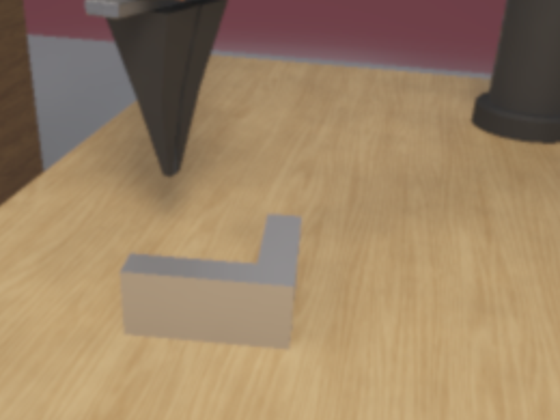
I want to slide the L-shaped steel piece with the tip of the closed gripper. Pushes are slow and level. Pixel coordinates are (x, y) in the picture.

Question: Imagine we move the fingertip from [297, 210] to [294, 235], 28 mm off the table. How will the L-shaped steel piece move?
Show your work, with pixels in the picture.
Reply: In the picture, it goes mostly down.
The center of mass is at [239, 286]. Projected to the push's height, it's at [240, 264].
The push's line passes right of the center of mass.
Pushing down, right of the center of mass, turns it clockwise.
Answer: It slides, and turns clockwise by about 10° (seen from above).
